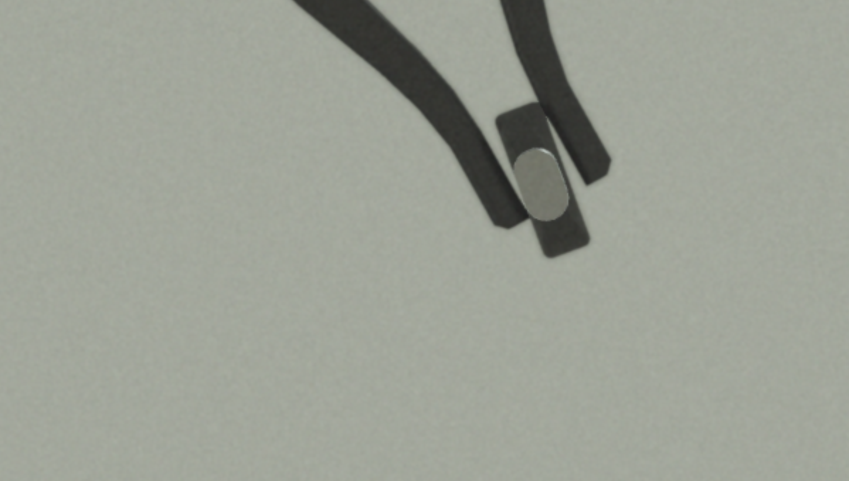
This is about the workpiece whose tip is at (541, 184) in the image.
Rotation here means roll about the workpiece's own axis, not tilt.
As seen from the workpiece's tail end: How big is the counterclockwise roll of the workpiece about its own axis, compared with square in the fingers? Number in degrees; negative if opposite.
9.0

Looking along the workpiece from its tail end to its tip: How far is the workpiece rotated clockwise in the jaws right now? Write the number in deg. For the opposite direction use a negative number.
-9.0

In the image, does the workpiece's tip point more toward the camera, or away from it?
toward

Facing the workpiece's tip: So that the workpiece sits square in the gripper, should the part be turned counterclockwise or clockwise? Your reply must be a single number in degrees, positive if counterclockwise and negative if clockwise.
9.0
